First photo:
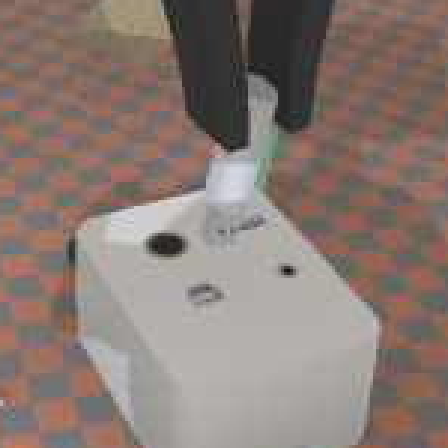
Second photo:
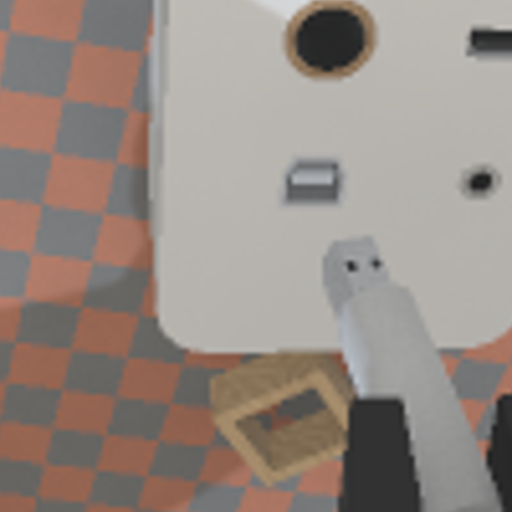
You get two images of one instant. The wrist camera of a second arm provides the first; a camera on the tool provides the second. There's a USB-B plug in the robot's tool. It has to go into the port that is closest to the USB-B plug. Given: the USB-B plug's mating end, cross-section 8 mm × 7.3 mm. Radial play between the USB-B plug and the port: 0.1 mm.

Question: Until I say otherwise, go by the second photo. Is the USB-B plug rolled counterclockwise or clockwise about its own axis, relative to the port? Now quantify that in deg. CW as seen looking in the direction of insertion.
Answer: Hard to tell from this view: probably between 15° clockwise and 14° counterclockwise. A closer look or another angle would help.

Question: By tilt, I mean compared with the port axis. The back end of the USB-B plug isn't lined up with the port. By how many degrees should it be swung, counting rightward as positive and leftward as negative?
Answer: -6°

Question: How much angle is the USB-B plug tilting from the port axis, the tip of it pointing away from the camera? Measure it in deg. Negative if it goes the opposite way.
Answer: -7

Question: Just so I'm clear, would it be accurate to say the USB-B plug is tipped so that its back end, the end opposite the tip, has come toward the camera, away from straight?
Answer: No

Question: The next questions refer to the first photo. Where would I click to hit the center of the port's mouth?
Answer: (204, 293)

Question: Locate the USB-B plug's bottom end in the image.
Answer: (216, 238)

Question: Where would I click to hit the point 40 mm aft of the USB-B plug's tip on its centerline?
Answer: (248, 115)

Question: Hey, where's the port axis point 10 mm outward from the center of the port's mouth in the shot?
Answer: (206, 265)

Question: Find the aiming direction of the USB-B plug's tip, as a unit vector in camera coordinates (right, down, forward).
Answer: [-0.17, 0.83, 0.53]

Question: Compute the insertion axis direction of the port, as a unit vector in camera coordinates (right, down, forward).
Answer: [-0.02, 0.85, 0.53]

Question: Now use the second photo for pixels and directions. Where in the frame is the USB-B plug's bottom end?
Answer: (349, 256)

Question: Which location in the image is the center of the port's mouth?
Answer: (313, 181)

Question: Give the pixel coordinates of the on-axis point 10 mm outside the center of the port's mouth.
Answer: (323, 220)

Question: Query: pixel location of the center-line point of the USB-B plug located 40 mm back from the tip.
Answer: (439, 478)

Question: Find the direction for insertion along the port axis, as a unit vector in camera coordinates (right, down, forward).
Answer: [-0.04, -0.62, 0.78]

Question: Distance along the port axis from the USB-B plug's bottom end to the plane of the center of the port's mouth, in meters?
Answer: 0.018 m

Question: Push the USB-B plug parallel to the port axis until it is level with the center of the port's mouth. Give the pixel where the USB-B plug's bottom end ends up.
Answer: (330, 181)

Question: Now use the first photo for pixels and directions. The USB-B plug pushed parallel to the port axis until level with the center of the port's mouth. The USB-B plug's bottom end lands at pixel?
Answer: (212, 291)
